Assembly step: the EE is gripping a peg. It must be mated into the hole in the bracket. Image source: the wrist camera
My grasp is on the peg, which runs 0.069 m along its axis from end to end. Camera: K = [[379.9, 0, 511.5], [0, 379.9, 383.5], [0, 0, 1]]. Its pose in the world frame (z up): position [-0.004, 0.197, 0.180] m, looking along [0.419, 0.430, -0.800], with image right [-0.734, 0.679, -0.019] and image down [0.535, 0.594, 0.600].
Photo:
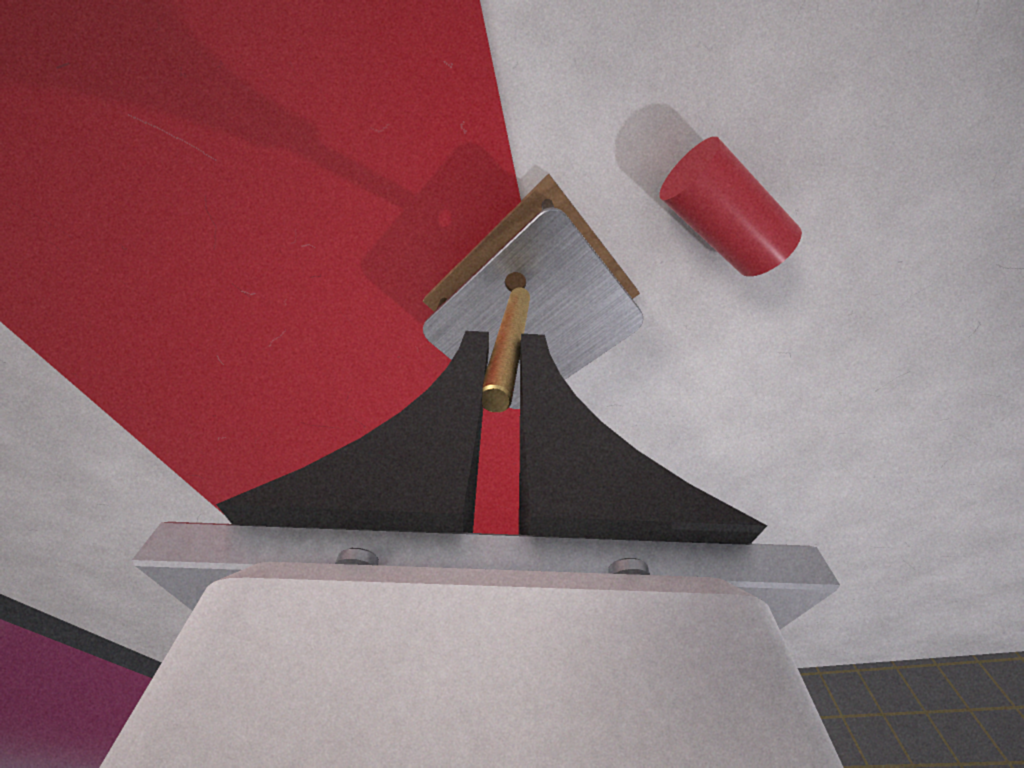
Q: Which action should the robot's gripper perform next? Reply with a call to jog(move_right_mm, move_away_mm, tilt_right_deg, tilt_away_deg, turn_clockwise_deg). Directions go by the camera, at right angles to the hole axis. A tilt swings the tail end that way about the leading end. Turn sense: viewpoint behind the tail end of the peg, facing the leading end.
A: jog(-1.8, -1.5, 5, 4, 0)
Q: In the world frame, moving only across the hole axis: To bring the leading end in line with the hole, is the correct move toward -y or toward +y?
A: -y
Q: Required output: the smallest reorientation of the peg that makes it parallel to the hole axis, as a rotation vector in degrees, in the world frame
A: [-6, -1, 0]
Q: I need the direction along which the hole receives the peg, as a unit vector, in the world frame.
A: [0.00, 0.00, -1.00]
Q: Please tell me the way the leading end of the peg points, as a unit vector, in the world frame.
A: [-0.01, 0.11, -0.99]
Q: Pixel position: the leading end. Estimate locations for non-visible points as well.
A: (520, 297)
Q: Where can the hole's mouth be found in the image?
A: (515, 282)
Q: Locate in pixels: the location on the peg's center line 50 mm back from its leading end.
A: (504, 360)
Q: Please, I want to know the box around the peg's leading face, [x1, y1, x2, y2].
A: [511, 288, 528, 305]
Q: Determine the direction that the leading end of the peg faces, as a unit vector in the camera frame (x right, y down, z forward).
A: [0.10, -0.53, 0.84]
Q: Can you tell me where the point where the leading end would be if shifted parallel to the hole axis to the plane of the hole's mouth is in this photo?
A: (520, 286)
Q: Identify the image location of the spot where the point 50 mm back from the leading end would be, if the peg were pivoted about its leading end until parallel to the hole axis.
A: (519, 373)
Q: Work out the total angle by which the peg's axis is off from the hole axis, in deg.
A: 7°
